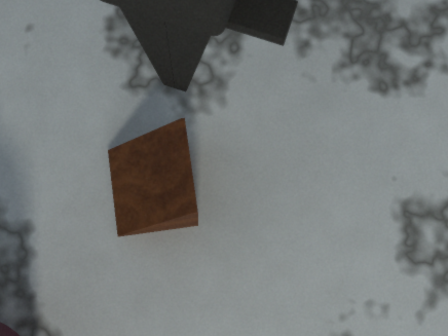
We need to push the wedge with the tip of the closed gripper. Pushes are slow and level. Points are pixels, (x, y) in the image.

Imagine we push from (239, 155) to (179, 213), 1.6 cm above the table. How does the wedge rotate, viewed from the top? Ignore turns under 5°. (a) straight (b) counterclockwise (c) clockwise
c
